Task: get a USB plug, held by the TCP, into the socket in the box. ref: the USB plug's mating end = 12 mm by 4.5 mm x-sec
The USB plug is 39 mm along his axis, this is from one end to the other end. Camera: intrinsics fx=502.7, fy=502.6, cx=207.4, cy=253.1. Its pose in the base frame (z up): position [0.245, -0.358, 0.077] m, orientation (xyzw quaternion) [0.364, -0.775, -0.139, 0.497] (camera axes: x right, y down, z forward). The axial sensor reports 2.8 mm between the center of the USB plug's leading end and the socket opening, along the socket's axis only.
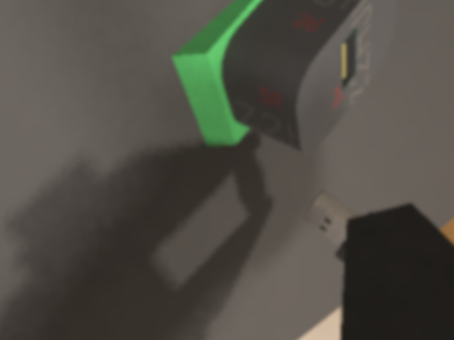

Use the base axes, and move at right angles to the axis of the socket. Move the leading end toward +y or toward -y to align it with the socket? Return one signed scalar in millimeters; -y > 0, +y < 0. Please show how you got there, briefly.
Move toward the bottom of the picture ≈ -33.0 mm, along [-0.54, 0.83, 0.12]
Move further from the camera ≈ -12.3 mm, along [-0.84, -0.53, -0.08]
y: -33.0 × 0.83 + -12.3 × -0.53 = -20.9 mm
Answer: 20.9
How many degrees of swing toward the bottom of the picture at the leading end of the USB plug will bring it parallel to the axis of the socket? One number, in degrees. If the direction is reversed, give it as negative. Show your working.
Leading end at (312, 204)
10 mm back along its center line: (344, 229)
If it were straight, that would be at (347, 222)
The difference has a component of 8.5 px toward the bottom of the picture
At about 4.04 px/mm, that's 8.5 / 4.04 = 2.1 mm
Its back end leans asin(2.1 / 10) = 12° that way, so its leading end points toward the top of the picture
Answer: 12
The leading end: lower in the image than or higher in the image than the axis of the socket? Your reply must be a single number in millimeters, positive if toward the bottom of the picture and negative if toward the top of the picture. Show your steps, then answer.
Leading end at (312, 204), socket at (348, 60)
Gap along the axis ≈ 2.8 mm
Pushed straight in, it lands at (303, 200)
Its miss has a component of 145.4 px toward the bottom of the picture
Scale that way ≈ 4.4 px/mm
Offset = 145.4 / 4.4 = 33.0 mm
Answer: 33.0
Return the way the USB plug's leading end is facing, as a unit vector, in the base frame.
[0.28, 0.06, -0.96]
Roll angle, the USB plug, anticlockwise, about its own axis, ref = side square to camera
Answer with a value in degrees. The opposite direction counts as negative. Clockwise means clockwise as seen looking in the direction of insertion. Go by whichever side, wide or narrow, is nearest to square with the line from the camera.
-25
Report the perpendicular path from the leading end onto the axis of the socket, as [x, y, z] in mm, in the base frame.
[28.2, -21.0, -3.0]
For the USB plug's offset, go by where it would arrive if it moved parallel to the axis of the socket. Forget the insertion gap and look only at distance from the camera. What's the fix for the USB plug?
Move it toward the camera.
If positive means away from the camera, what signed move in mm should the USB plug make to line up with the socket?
-12.3 mm
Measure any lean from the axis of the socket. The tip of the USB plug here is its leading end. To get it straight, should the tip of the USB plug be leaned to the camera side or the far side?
Lean it 12° to the far side.
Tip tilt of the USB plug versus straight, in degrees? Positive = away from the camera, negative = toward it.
-12°
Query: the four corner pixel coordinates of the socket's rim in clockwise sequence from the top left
(355, 28), (354, 73), (342, 89), (342, 45)
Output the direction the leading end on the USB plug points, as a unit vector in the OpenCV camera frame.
[-0.75, -0.63, 0.19]
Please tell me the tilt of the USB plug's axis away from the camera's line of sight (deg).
85
